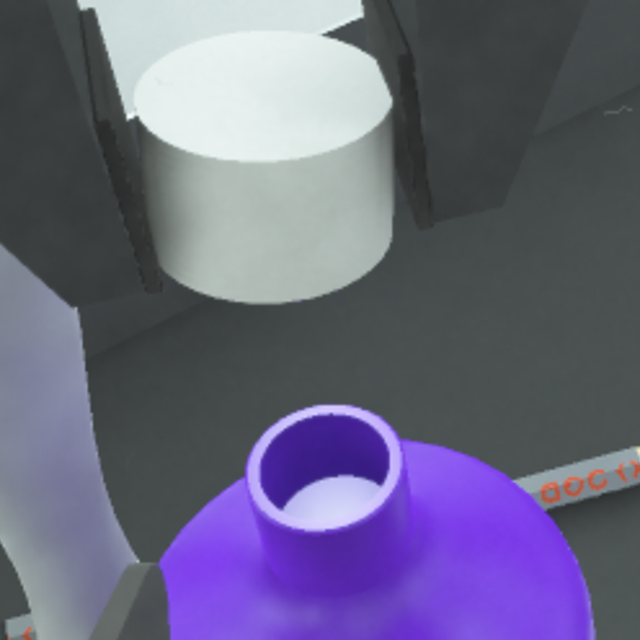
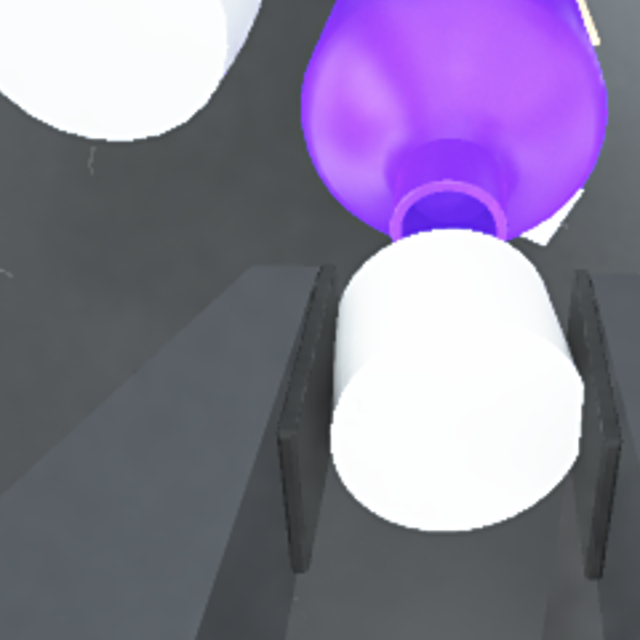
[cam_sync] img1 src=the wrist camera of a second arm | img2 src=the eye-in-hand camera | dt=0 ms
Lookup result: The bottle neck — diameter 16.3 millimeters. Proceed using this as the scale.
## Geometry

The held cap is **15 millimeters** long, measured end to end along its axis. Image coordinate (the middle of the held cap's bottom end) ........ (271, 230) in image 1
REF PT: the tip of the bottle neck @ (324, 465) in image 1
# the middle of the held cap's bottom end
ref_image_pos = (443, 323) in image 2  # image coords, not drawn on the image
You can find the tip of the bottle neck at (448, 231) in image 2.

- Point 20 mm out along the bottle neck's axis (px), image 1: (295, 333)
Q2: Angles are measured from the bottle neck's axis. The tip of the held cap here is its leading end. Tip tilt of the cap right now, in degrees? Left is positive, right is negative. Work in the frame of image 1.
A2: +8°
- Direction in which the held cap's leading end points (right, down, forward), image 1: [-0.03, 0.81, 0.58]
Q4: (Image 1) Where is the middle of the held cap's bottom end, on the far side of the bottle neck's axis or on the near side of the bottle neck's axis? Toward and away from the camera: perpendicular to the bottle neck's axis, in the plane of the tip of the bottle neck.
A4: Far side
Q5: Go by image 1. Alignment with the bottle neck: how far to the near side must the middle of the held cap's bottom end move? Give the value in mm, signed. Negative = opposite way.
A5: 7.8
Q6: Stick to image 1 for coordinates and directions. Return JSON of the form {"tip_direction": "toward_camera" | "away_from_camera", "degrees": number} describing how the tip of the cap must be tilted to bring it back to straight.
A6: {"tip_direction": "away_from_camera", "degrees": 7}
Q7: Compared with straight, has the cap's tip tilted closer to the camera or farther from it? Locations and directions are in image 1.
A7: Closer to the camera.
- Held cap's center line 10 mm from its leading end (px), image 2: (455, 390)
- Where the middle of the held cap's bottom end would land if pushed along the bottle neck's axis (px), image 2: (450, 183)
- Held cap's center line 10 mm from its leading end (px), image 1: (267, 139)
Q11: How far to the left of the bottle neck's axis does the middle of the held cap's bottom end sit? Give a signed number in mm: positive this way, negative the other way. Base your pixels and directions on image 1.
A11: 0.1
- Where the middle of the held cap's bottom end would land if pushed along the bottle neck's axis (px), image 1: (311, 407)
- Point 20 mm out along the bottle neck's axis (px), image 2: (443, 338)
